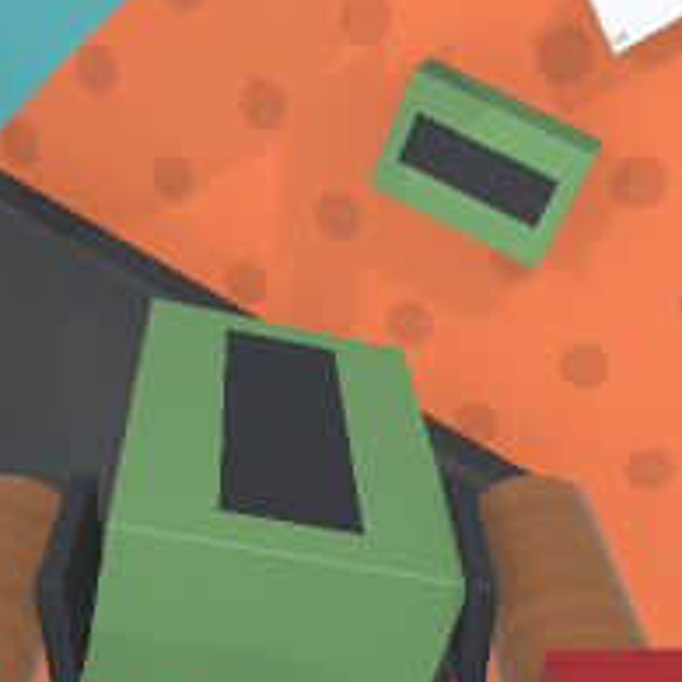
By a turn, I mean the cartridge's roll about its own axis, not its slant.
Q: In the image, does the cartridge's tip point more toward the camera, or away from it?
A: Away
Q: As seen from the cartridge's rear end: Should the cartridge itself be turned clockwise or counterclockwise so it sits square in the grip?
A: Counterclockwise
